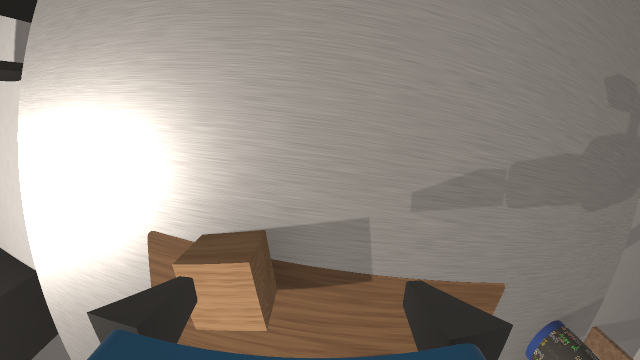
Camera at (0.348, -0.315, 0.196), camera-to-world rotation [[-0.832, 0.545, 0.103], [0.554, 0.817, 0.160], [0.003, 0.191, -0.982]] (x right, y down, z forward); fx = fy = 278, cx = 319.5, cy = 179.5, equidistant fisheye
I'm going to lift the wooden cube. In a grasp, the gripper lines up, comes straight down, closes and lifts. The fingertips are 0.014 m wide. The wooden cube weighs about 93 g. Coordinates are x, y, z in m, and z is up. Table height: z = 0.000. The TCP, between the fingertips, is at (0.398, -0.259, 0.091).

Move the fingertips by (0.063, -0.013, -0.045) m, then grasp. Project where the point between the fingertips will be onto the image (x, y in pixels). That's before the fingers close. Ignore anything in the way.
(213, 281)

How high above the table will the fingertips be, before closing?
0.046 m

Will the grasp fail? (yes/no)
no
